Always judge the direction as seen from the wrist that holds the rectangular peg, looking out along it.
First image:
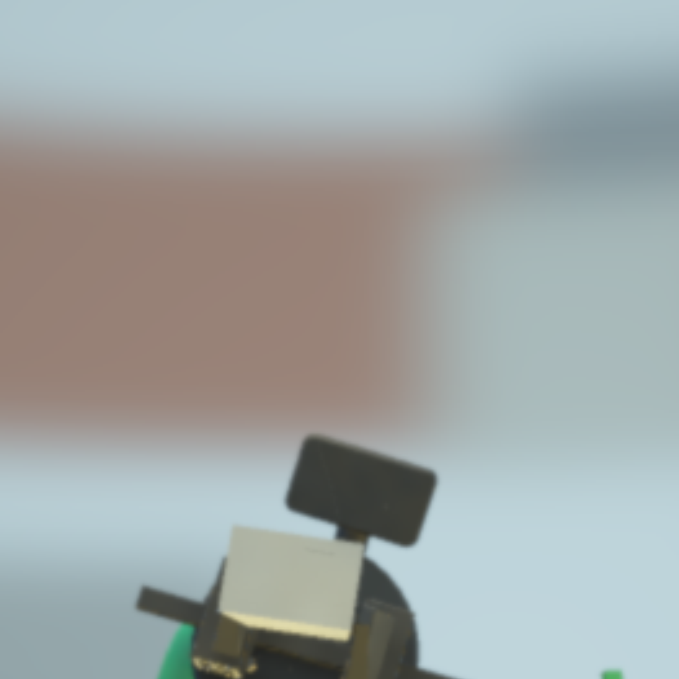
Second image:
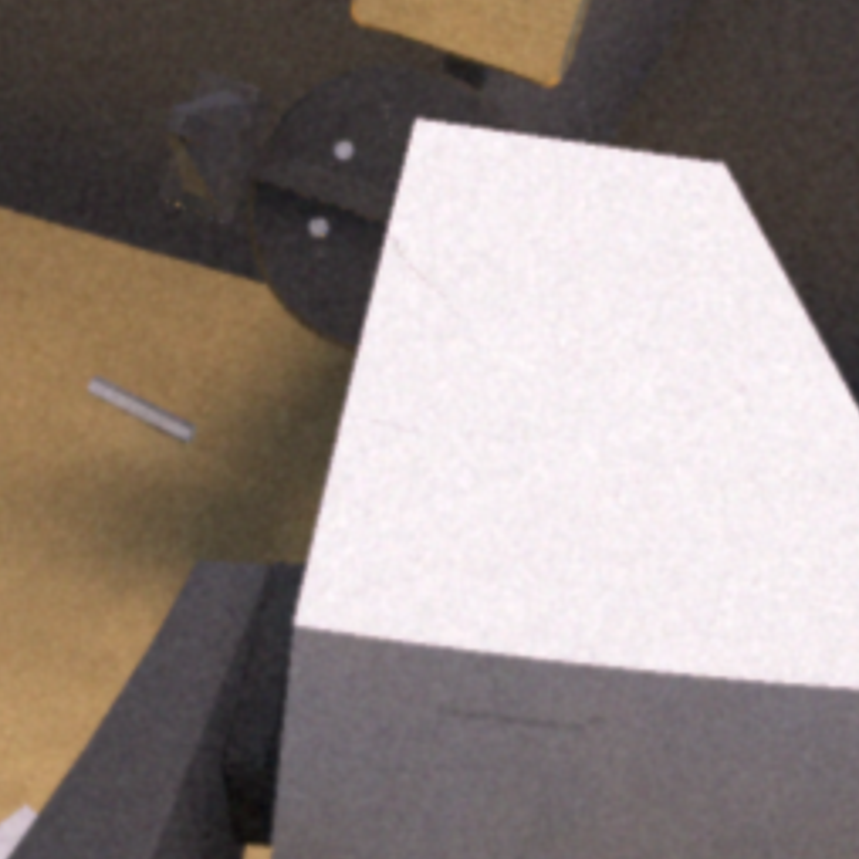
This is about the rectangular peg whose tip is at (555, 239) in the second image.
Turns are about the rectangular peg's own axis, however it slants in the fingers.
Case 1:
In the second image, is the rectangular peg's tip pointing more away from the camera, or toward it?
Away
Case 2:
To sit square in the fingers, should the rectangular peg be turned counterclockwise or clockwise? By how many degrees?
Counterclockwise, 8°
